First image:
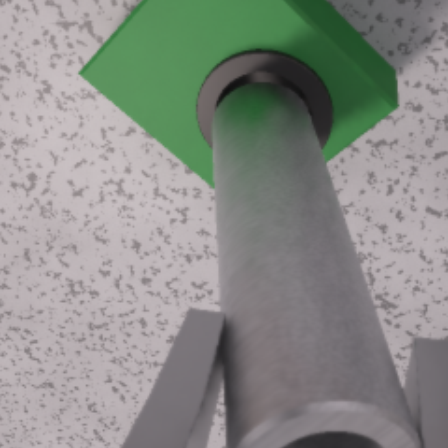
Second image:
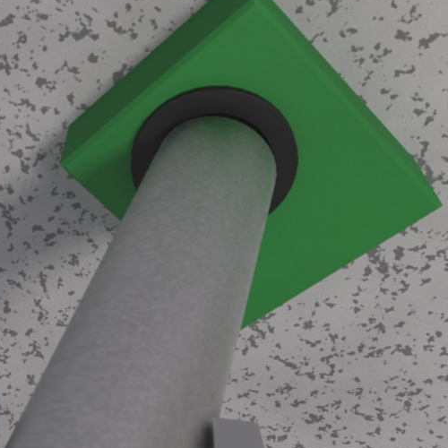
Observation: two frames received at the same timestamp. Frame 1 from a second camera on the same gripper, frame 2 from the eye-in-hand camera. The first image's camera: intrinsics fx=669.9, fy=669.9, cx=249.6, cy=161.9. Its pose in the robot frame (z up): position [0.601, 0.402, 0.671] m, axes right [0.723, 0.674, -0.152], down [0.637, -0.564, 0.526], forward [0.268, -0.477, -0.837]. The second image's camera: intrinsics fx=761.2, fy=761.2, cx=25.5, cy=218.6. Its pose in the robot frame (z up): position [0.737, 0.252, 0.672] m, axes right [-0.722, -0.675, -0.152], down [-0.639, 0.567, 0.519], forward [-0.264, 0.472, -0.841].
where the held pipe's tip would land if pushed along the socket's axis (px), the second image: (213, 162)
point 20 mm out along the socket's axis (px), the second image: (217, 202)
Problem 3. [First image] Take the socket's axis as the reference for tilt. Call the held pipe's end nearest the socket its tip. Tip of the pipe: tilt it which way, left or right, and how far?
12° to the right
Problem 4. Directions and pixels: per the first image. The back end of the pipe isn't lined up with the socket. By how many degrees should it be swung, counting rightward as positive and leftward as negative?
-12°
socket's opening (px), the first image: (263, 117)
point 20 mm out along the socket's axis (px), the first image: (254, 148)
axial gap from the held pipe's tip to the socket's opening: 4.8 mm
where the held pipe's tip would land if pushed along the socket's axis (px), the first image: (263, 121)
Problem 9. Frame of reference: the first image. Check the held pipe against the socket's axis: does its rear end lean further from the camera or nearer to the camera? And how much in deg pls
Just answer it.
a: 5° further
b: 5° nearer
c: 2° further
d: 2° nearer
b
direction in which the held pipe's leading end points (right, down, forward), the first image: [-0.07, -0.49, 0.87]
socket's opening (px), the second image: (212, 166)
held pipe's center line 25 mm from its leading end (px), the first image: (268, 166)
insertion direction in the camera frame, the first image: [0.15, -0.53, 0.84]
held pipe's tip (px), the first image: (261, 128)
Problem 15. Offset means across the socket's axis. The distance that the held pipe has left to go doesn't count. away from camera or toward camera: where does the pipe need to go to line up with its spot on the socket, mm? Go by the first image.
toward camera, 1.3 mm
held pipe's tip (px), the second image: (214, 170)
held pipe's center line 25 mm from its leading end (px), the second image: (196, 218)
